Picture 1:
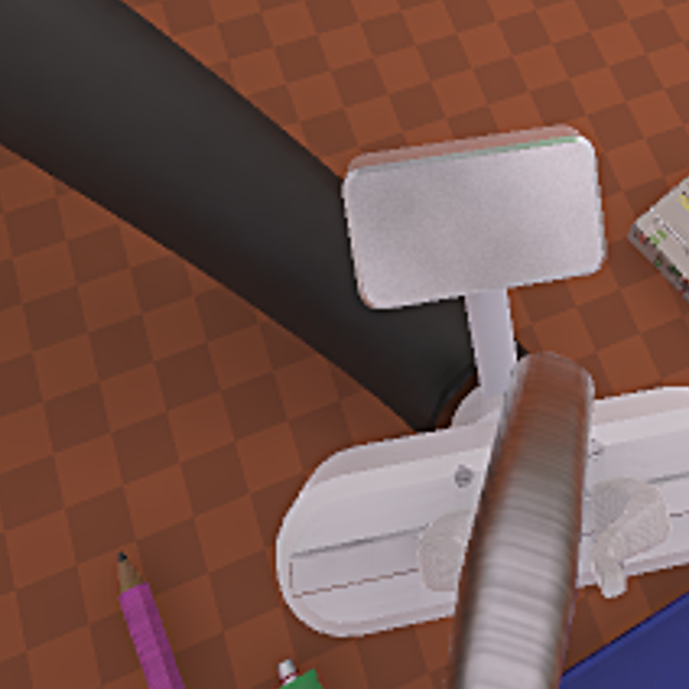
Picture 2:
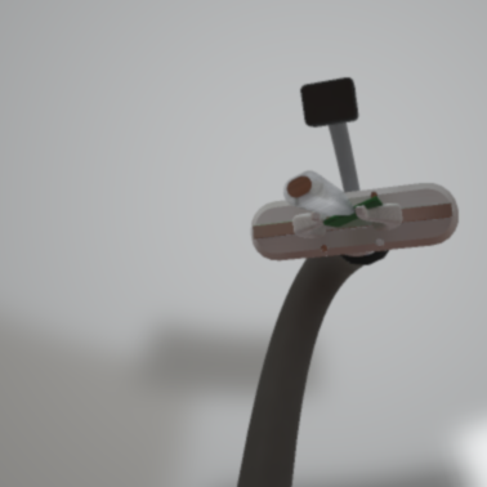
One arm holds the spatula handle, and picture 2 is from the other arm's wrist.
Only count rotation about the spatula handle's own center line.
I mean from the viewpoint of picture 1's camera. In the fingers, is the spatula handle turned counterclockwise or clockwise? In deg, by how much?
18 deg clockwise
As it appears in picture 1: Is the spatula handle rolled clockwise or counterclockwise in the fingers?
Clockwise
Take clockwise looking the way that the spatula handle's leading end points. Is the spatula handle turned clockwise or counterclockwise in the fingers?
Clockwise
